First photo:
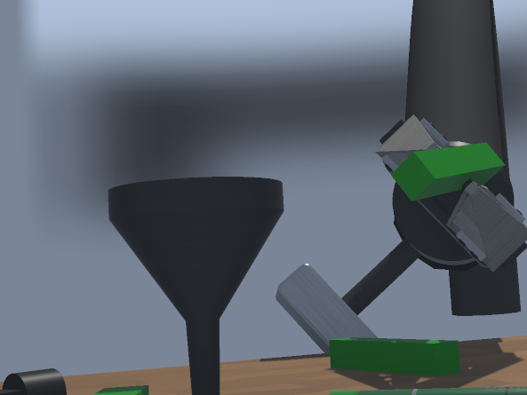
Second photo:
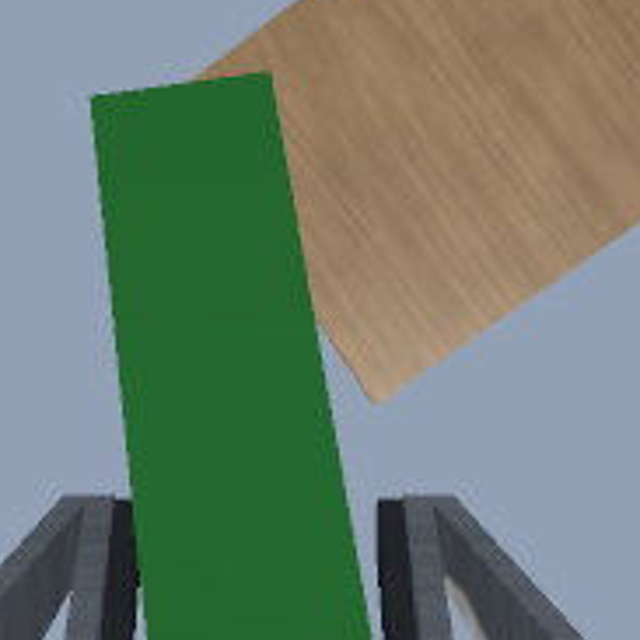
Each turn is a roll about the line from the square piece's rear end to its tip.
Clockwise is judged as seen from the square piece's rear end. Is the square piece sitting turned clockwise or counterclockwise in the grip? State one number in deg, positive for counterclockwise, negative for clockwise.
3

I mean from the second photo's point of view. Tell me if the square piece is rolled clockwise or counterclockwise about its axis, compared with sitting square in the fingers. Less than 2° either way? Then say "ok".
counterclockwise
